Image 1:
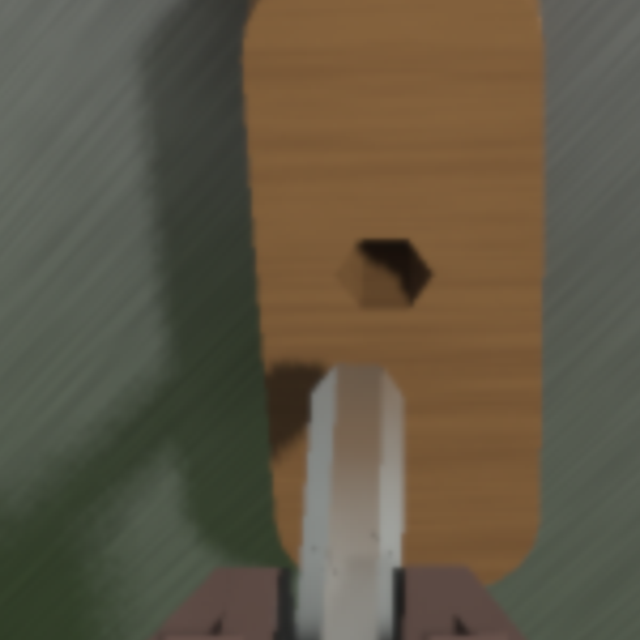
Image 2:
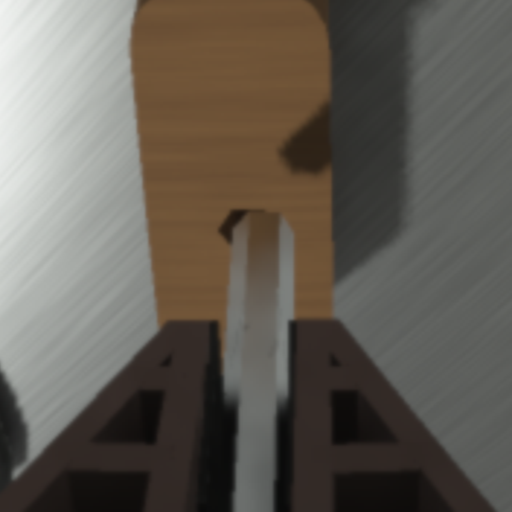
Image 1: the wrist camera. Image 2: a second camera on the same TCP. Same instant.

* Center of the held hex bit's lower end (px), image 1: (358, 391)
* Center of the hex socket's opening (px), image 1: (384, 274)
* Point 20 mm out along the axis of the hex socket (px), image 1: (379, 465)
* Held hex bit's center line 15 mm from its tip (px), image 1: (352, 542)
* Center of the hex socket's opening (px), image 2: (249, 230)
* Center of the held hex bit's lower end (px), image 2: (263, 229)
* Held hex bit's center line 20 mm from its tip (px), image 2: (258, 371)
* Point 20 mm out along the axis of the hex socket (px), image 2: (242, 363)
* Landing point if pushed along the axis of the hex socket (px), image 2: (265, 191)
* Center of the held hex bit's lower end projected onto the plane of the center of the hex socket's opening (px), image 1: (360, 336)

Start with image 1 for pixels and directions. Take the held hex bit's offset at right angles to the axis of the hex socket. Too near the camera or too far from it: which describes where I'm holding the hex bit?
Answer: Too far from it.

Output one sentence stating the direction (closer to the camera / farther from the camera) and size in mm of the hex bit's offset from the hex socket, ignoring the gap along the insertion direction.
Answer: The hex bit is 5.4 mm farther from the camera.

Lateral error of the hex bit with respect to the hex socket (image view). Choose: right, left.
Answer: Left
